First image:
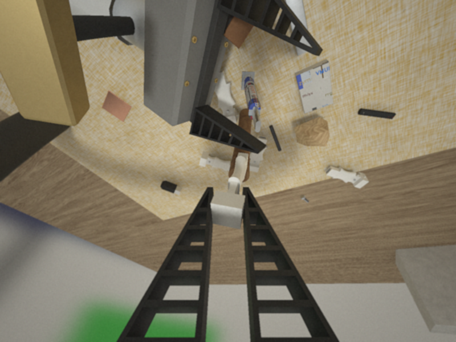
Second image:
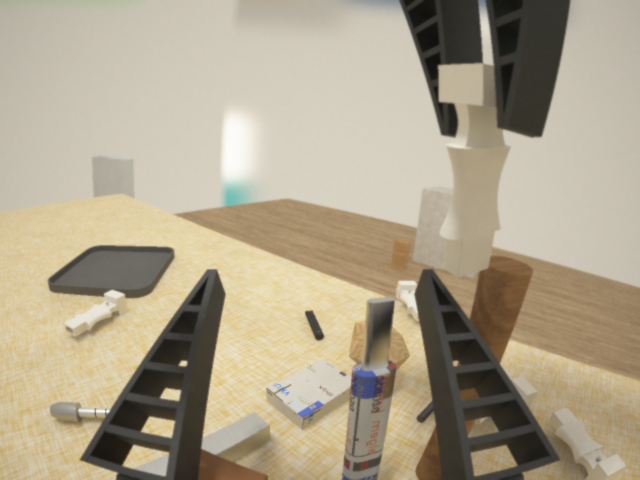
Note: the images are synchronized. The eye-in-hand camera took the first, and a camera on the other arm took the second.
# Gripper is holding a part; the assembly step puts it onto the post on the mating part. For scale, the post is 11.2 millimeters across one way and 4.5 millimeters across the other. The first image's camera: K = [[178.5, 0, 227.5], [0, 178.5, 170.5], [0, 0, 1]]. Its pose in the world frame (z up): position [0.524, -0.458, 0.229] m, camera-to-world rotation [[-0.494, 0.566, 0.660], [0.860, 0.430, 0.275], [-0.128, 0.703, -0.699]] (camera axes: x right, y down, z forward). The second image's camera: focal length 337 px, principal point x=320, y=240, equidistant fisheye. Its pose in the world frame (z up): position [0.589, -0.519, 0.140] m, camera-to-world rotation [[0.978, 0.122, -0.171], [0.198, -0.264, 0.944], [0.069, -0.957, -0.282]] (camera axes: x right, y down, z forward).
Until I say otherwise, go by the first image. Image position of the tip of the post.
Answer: x=258, y=126
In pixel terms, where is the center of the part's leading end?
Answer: x=242, y=160
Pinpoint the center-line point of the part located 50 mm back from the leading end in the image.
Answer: x=232, y=196
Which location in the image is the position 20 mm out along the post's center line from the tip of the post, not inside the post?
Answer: x=261, y=140
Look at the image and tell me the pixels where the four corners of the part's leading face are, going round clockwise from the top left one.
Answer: x=238, y=152, x=248, y=153, x=246, y=167, x=237, y=166
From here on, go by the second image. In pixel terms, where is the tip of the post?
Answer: x=381, y=299
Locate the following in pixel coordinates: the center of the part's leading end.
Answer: x=465, y=267
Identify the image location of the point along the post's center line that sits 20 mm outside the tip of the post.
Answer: x=385, y=245
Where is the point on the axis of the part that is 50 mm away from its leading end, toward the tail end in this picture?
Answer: x=481, y=127
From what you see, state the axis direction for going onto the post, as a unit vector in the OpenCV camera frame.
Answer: [-0.03, 0.99, 0.16]
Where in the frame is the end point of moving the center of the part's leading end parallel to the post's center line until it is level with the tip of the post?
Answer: x=461, y=301
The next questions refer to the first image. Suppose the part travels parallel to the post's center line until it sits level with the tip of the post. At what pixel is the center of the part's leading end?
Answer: x=242, y=151
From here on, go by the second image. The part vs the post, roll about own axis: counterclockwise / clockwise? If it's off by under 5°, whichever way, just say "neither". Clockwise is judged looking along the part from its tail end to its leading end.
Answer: neither
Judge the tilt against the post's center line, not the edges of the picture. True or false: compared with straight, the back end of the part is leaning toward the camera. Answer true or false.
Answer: true
